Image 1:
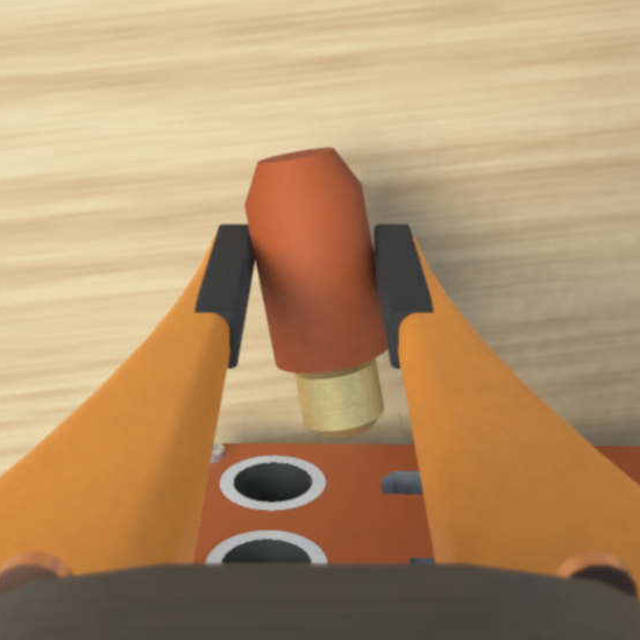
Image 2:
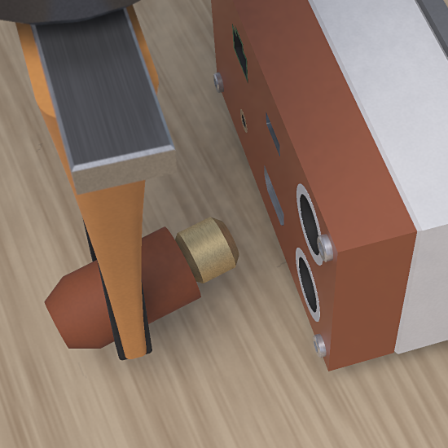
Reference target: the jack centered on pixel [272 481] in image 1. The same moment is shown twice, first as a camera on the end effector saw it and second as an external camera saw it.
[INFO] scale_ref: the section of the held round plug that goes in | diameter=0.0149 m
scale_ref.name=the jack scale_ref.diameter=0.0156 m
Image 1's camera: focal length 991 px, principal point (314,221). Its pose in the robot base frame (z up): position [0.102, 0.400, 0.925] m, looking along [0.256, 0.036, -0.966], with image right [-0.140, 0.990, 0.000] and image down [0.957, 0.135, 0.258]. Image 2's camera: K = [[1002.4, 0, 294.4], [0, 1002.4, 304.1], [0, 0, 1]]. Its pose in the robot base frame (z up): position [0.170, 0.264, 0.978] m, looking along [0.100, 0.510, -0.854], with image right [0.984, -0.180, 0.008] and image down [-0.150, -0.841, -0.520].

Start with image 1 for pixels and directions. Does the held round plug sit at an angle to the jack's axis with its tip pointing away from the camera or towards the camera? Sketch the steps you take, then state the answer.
If it were straight, the held round plug would be seen about 63° from end-on
It's seen about 69° from end-on
Its rear end leans 69 - 63 = 6° away from the camera, so its tip points towards the camera
=> Towards
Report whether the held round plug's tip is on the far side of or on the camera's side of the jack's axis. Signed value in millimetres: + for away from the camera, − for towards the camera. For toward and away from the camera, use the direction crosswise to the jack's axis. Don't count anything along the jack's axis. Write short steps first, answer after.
Image 1: tip at (346,425), jack at (272,481)
Image 2: tip at (229,238), jack at (307,284)
Let g be the gap along the axis, d the offset away from image 1's camera, and s the offset to the right in image 1
s ≈ 13.7 mm
In image 1 it looks 9.6 mm out along the axis: 0.87 g + 0.49 d - 0.02 s = 9.6
In image 2 it looks -17.1 mm across the axis (down is positive): 0.52 d - 0.86 s = -17.1
Solving: g = 17.1 mm, d = -10.2 mm
=> -10.2
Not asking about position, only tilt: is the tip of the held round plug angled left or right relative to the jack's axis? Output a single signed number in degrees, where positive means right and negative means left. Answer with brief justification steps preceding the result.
Tip at (346,425)
50 mm back along its center line: (295,155)
If it were straight, that would be at (350,154)
The difference has a component of 54.8 px left
At about 5.86 px/mm, that's 54.8 / 5.86 = 9.4 mm
Its rear end leans asin(9.4 / 50) = 11° that way, so its tip points right
=> +11
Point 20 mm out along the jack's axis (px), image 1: (272,387)
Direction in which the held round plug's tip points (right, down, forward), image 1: [0.18, 0.97, 0.16]
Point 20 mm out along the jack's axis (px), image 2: (236,303)
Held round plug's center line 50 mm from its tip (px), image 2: (56,325)
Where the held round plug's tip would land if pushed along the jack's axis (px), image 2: (292,222)
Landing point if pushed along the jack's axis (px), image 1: (344,510)
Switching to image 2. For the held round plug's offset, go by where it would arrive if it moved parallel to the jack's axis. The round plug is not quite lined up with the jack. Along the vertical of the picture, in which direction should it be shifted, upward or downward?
Downward
